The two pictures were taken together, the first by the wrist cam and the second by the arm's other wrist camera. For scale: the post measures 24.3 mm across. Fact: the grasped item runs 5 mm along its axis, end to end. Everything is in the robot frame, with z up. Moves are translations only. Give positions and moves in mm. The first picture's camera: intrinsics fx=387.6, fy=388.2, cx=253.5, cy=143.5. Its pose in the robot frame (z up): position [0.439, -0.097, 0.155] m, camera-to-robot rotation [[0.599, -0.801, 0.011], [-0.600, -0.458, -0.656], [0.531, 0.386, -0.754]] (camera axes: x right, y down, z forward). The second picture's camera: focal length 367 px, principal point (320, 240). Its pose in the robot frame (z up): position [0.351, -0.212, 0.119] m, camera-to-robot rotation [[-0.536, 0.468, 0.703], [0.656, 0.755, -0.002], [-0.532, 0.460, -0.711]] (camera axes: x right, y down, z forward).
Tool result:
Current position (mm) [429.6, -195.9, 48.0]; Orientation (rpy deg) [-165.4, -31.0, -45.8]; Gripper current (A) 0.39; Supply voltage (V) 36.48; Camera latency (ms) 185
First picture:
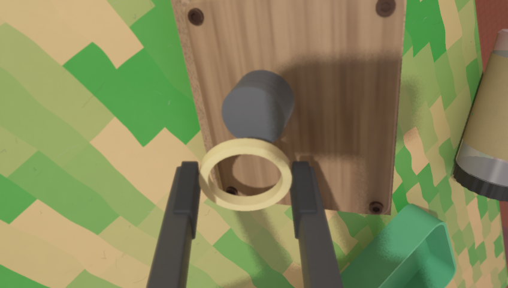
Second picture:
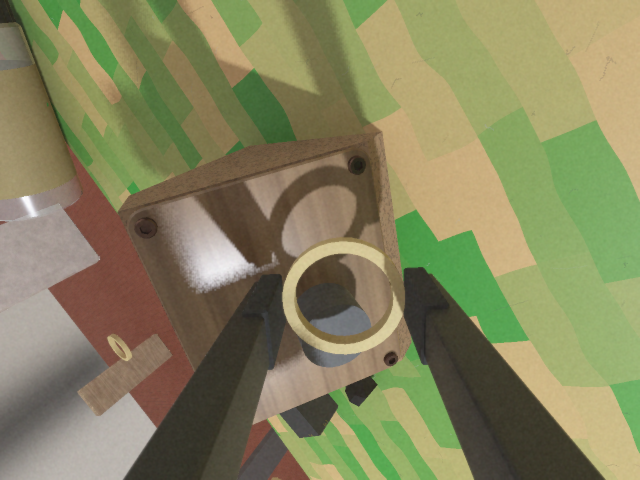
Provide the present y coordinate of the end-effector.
-195.9
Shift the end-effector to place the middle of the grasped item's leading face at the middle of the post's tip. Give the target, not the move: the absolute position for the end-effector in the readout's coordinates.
[447.4, -184.2, 46.2]
